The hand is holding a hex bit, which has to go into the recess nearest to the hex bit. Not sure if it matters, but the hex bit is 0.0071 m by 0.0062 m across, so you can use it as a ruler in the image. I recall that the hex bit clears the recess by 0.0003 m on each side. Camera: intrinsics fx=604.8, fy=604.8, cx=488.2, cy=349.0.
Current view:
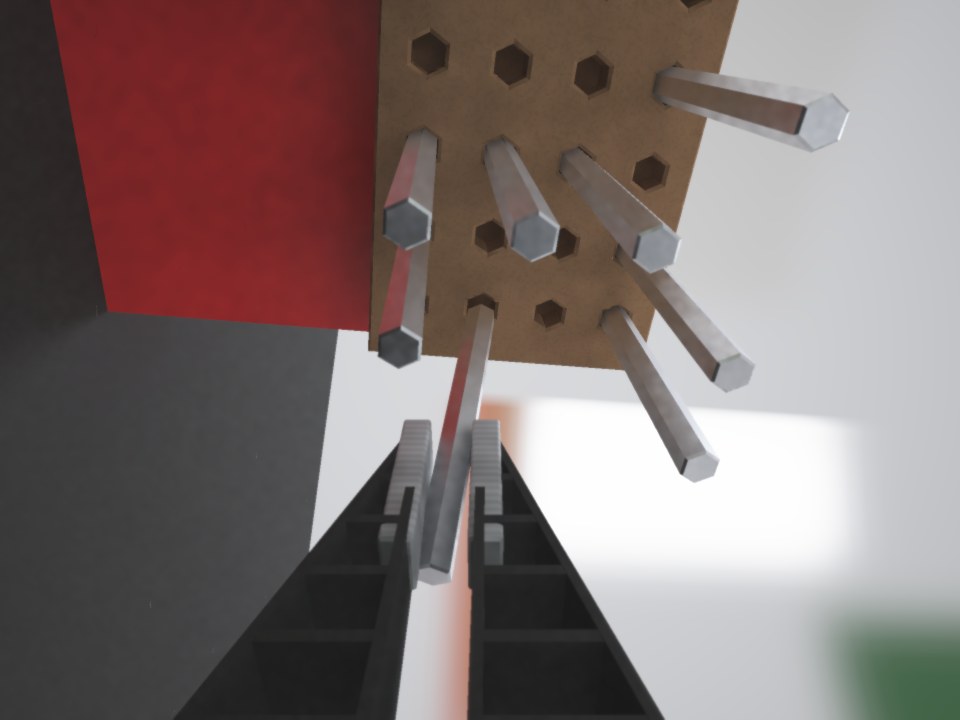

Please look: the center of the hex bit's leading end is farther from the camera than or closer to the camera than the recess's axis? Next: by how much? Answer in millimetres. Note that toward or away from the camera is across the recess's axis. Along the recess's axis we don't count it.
farther, 0.2 mm
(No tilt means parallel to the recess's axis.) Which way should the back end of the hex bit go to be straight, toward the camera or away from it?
Toward the camera, by 14°.
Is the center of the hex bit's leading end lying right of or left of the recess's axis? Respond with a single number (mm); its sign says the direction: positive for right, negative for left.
0.0
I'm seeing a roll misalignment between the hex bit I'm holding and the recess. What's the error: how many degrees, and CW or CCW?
7° CCW
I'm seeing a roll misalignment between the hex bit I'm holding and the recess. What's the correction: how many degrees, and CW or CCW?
7° CW
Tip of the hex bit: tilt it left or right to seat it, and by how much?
Left by 12°
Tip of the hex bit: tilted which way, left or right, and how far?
12° to the right
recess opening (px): (481, 309)
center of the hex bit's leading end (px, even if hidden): (481, 314)
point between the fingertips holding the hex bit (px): (452, 441)
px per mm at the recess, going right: 4.1
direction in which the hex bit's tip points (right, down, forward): [0.11, -0.68, 0.72]
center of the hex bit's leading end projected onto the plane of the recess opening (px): (480, 310)
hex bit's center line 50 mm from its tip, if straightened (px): (497, 439)
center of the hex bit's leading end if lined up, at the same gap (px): (481, 313)
